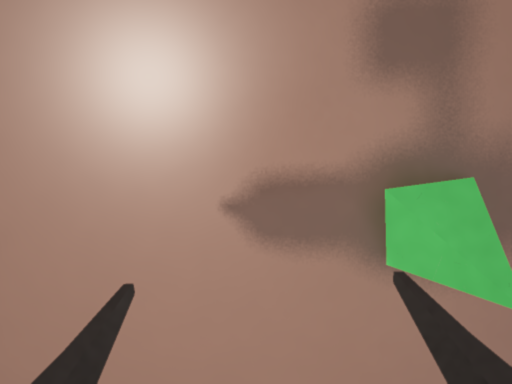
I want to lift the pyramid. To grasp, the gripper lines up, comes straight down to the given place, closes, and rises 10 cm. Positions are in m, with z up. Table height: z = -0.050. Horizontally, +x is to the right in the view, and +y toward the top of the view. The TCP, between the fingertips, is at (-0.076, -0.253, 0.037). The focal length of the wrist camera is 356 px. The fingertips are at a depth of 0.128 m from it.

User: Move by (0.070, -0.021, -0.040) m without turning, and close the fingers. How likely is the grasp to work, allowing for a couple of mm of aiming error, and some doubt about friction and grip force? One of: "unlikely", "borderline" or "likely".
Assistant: likely

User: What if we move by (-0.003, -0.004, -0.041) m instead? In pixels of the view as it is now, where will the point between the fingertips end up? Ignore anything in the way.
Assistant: (254, 238)

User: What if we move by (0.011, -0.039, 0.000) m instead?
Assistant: (290, 366)

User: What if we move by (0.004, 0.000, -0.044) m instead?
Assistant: (268, 228)

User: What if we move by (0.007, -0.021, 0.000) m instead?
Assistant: (282, 329)

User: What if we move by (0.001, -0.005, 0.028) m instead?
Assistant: (270, 353)

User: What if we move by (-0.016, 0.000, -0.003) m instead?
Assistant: (218, 277)

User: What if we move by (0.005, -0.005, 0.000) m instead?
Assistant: (275, 293)

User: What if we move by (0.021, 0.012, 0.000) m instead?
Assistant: (322, 251)
